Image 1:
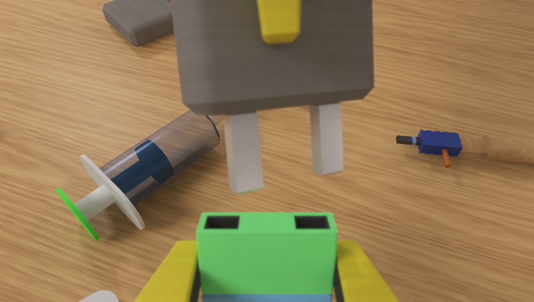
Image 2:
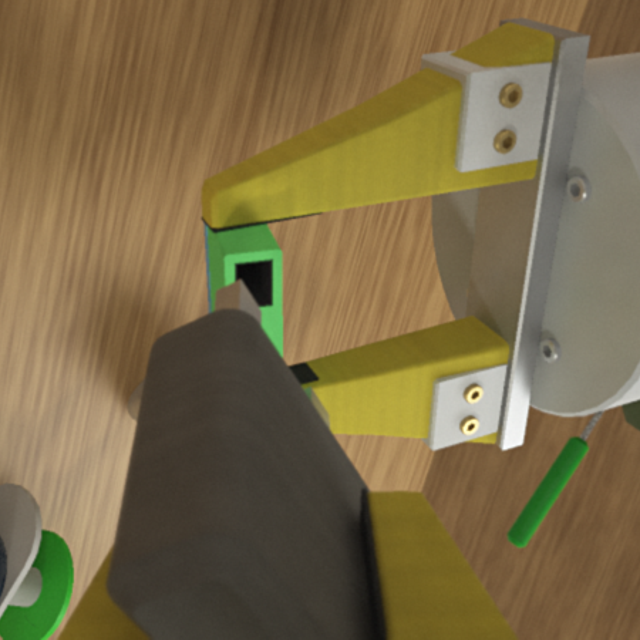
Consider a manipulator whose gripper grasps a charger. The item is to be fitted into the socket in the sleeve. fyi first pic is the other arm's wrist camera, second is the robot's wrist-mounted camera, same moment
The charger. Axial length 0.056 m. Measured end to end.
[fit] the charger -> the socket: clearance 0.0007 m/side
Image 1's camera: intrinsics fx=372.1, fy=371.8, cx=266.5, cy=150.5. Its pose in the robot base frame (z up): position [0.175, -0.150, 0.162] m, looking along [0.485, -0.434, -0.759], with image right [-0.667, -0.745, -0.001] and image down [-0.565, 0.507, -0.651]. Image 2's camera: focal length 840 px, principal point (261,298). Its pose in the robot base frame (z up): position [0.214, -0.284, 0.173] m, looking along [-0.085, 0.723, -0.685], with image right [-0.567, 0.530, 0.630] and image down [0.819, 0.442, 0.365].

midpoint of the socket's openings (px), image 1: (267,222)
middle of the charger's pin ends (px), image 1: (289,181)
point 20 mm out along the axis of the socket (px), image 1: (267,146)
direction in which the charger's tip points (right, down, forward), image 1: [0.07, 0.98, 0.17]
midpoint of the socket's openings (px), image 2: (255,344)
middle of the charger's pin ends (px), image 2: (275,353)
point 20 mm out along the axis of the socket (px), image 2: (283,415)
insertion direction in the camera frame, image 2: [-0.21, -0.47, 0.86]
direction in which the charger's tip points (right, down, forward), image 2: [0.00, -0.55, 0.84]
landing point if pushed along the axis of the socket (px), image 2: (259,315)
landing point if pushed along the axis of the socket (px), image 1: (288,223)

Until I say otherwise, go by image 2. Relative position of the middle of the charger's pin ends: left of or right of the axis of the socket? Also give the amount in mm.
right, 2 mm

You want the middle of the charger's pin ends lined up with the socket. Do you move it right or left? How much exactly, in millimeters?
left, 2 mm

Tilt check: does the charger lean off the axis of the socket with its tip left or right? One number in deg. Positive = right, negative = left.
+13

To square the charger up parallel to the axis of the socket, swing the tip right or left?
left

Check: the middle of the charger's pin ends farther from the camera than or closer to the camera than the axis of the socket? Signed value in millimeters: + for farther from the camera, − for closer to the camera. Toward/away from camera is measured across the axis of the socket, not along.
-5

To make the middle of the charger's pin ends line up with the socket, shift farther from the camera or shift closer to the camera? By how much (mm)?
farther, 5 mm

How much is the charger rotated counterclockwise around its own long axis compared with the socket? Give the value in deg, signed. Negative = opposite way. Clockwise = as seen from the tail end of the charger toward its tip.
+28

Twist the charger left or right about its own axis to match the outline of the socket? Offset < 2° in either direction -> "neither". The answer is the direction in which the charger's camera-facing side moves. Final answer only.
right

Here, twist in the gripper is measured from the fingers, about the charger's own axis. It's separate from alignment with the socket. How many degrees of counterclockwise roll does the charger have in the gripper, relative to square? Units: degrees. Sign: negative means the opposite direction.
+27

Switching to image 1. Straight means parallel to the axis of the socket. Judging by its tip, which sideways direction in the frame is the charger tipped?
Right

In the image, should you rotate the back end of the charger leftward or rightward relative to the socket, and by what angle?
Rightward, 5°
